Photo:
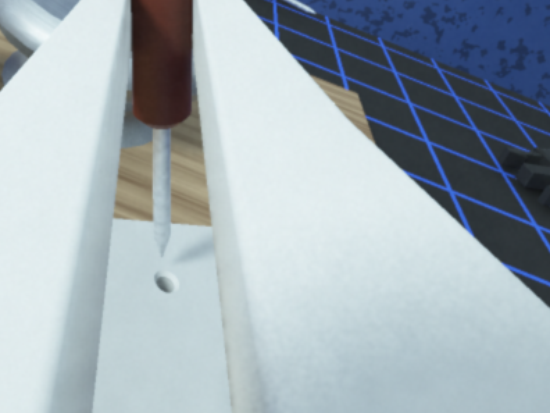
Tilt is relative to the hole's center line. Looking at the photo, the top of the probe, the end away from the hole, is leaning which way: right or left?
left
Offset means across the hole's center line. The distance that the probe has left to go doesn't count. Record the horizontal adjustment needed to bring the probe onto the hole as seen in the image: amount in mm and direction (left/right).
3 mm right
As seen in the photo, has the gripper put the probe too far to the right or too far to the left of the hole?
It has put it too far to the left.
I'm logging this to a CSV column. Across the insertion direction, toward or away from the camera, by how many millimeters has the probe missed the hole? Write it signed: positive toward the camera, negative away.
-2
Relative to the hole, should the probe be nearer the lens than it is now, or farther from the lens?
Nearer
